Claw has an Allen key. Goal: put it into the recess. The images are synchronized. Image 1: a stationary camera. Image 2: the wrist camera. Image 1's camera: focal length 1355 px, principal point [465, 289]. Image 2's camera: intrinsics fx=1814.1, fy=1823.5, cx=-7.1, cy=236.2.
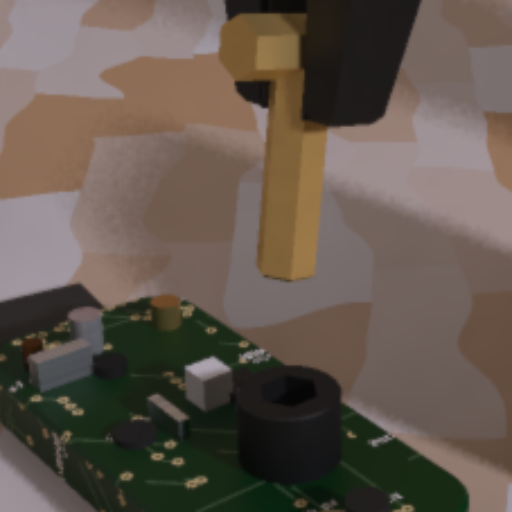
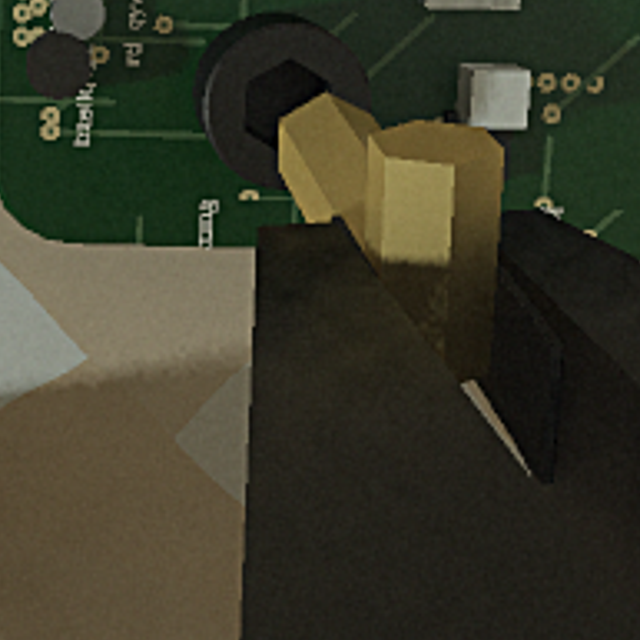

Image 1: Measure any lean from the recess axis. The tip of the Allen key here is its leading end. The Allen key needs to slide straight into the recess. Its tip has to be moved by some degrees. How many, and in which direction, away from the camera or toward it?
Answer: 9 degrees, away from the camera.
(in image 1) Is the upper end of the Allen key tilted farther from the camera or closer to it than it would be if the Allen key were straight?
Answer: farther
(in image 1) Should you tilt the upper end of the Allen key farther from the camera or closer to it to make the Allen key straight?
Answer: closer
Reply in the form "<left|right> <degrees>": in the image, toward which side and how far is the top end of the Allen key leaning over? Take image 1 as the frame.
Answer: right 6
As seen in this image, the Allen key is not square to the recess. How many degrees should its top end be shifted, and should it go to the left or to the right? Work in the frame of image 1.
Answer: 6 degrees, to the left
